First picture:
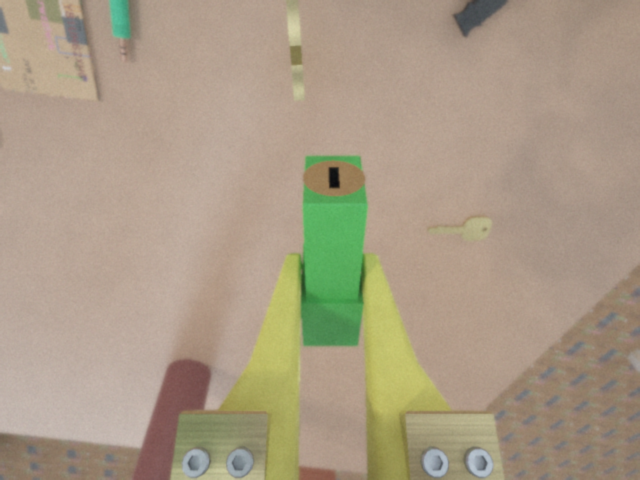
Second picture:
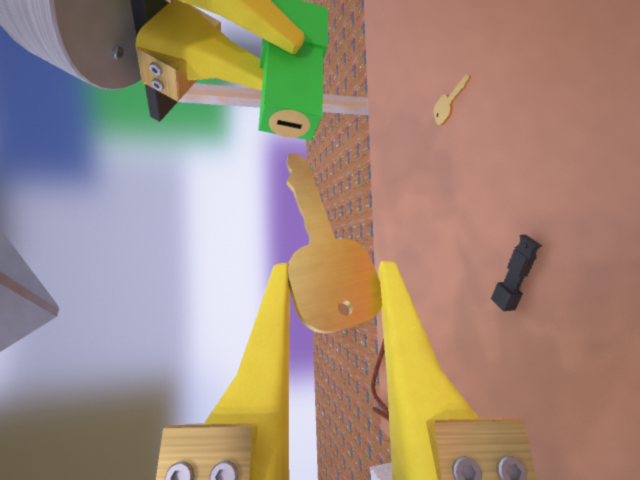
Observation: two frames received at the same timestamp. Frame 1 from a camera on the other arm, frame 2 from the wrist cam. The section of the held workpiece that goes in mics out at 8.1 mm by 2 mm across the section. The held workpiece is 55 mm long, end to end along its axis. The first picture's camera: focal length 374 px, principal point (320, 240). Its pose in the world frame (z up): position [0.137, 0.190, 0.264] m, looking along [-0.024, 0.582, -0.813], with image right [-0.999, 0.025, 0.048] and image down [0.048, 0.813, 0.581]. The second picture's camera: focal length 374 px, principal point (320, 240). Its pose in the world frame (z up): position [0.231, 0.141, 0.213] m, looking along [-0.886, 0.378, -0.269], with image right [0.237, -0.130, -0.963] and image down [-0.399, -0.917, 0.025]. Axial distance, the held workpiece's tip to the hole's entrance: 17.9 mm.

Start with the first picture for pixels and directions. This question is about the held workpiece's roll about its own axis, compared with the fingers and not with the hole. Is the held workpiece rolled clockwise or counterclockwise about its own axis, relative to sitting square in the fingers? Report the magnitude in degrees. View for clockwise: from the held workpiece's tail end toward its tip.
13.8 degrees clockwise
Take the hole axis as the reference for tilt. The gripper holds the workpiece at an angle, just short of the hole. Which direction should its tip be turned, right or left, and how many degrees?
Left, 3.1 degrees
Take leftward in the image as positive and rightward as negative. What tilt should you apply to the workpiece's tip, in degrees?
3.1°
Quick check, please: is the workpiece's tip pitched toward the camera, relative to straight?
Yes
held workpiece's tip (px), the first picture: (299, 99)
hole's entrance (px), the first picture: (334, 177)
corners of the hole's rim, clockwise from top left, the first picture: (328, 167), (338, 167), (340, 188), (328, 188)
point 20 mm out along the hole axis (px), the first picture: (336, 88)
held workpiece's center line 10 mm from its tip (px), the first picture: (295, 41)
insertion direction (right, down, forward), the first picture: [0.00, 0.73, 0.69]
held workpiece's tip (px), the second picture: (291, 155)
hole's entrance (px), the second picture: (289, 124)
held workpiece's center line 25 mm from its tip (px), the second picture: (315, 226)
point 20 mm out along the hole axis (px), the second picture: (287, 173)
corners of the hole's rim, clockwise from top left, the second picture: (277, 119), (302, 124), (300, 129), (276, 124)
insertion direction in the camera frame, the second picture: [0.01, -0.92, 0.39]
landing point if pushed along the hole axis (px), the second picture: (293, 110)
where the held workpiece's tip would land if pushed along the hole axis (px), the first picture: (302, 178)
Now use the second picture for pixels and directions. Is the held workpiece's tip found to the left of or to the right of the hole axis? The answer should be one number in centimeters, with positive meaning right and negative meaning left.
0.1
